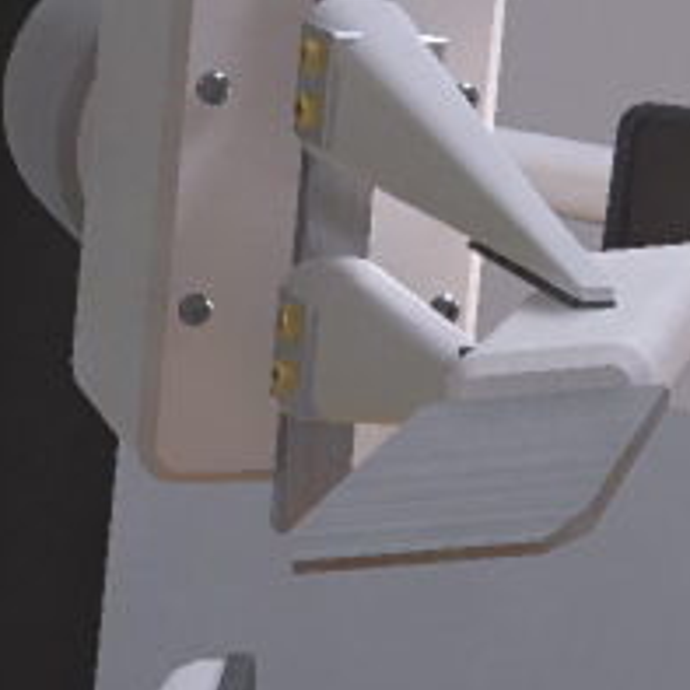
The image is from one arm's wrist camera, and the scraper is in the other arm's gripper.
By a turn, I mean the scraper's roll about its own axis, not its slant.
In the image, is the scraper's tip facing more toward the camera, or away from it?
toward
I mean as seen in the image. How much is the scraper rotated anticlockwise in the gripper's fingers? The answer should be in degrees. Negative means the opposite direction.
12
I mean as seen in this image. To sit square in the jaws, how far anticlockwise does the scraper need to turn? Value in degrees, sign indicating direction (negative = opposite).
-12
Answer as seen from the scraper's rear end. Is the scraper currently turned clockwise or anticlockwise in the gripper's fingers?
clockwise
